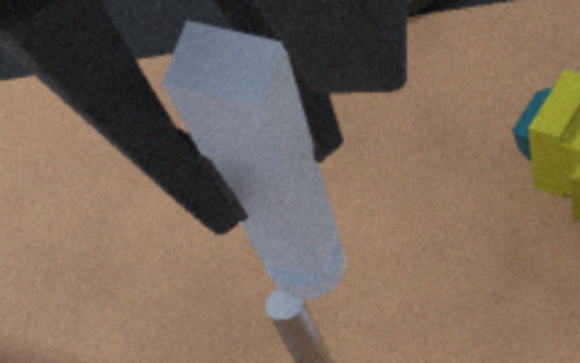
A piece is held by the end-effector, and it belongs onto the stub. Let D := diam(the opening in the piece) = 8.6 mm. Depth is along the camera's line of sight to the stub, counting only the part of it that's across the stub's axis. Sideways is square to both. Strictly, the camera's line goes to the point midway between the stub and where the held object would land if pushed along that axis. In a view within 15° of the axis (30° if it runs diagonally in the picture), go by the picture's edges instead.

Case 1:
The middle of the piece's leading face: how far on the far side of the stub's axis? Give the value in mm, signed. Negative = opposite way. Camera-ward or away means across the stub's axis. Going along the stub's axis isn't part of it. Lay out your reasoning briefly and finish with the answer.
Leading end at (307, 264), stub at (284, 303)
Gap along the axis ≈ 9.7 mm
Pushed straight on, it lands at (318, 287)
Its miss has a component of 0.2 px away from the camera
Scale that way ≈ 3.81 px/mm
Offset = 0.2 / 3.81 = 0.1 mm
Final answer: 0.1
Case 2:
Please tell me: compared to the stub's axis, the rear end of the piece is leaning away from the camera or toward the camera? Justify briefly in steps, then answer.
Leading end at (307, 264)
50 mm back along its center line: (263, 157)
If it were straight, that would be at (240, 118)
The difference has a component of 41.4 px toward the camera
At about 4.36 px/mm, that's 41.4 / 4.36 = 9.5 mm
Its rear end leans asin(9.5 / 50) = 11° that way, so its leading end points away from the camera
Final answer: toward
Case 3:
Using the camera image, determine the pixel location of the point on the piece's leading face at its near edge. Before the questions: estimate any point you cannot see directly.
(322, 296)
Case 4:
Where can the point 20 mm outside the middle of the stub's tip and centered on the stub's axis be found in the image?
(259, 254)
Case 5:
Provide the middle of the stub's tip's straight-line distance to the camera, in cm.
29.4 cm
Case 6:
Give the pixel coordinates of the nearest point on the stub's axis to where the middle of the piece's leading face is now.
(272, 280)
